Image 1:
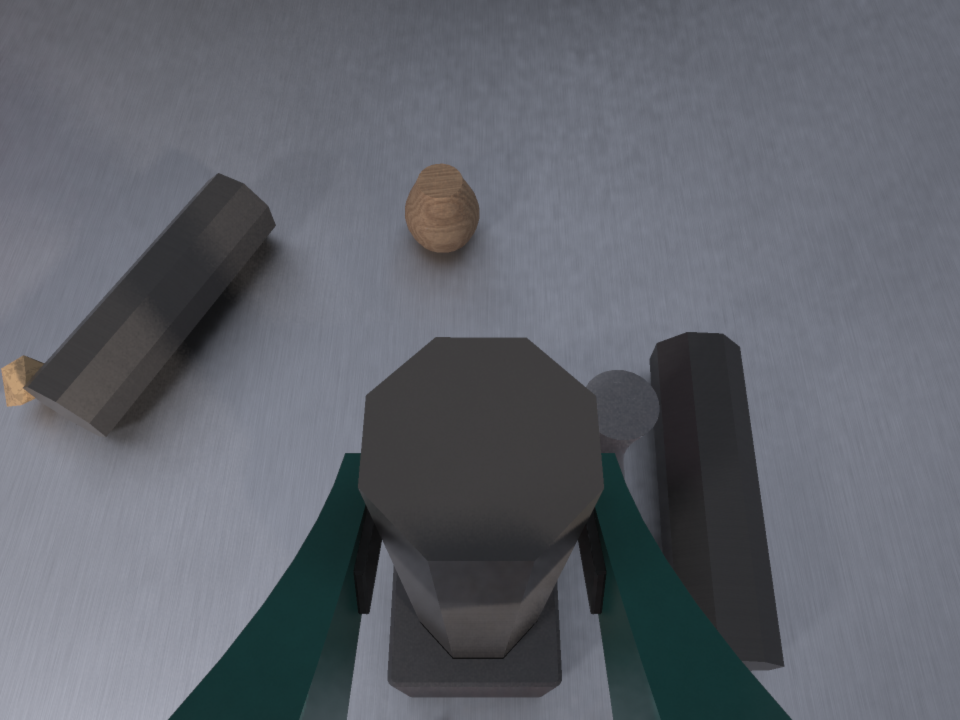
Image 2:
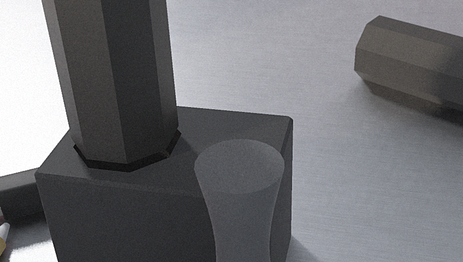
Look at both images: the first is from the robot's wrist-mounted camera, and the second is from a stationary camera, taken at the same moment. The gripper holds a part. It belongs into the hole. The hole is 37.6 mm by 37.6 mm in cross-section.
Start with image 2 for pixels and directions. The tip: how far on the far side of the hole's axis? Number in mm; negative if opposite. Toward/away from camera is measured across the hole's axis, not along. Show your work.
Tip at (125, 132), hole at (127, 140)
Gap along the axis ≈ 3.6 mm
Pushed straight in, it lands at (126, 140)
Its miss has a component of 0.2 px further from the camera
Scale that way ≈ 1.48 px/mm
Offset = 0.2 / 1.48 = 0.1 mm
Answer: 0.1
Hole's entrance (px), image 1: (478, 595)
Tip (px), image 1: (478, 595)
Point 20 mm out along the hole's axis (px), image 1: (478, 583)
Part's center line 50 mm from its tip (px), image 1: (478, 559)
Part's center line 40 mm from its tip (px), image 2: (110, 34)
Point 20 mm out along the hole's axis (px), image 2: (120, 94)
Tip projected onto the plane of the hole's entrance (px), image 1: (478, 597)
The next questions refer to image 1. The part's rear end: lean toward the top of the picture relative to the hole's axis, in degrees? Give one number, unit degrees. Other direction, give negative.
0
